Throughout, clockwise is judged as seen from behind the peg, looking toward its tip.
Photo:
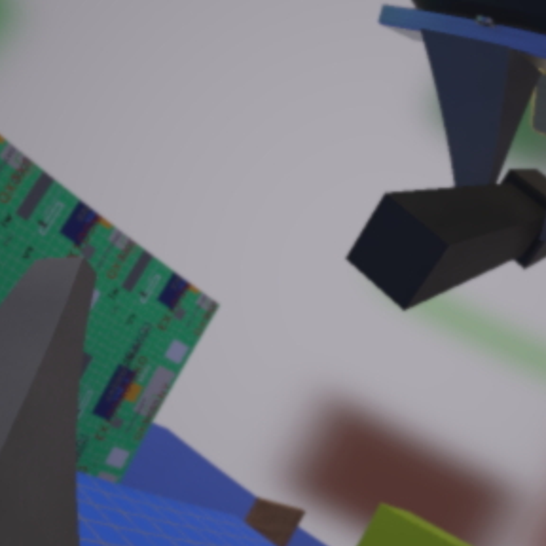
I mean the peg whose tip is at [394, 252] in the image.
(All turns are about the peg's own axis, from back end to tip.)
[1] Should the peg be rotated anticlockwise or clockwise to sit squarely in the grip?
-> clockwise
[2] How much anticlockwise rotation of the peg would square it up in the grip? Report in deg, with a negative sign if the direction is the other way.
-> -19
